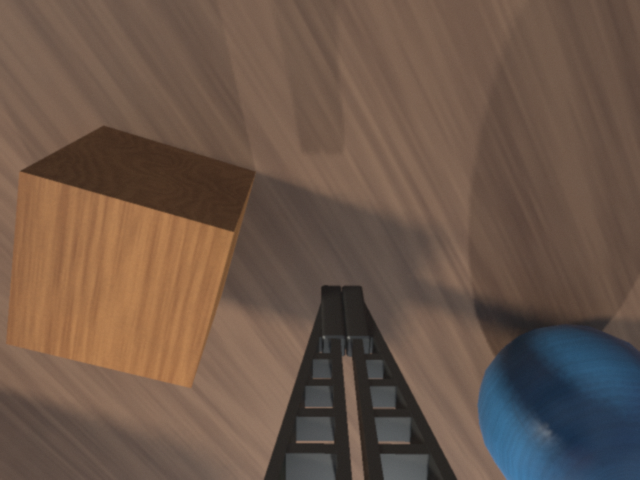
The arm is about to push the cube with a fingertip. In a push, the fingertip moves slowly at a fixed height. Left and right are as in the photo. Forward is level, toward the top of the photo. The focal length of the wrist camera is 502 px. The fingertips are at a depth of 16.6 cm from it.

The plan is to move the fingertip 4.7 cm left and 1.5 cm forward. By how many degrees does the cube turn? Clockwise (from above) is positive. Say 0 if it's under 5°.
0

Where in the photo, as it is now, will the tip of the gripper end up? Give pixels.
(195, 255)

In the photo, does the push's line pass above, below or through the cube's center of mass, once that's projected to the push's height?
Through it
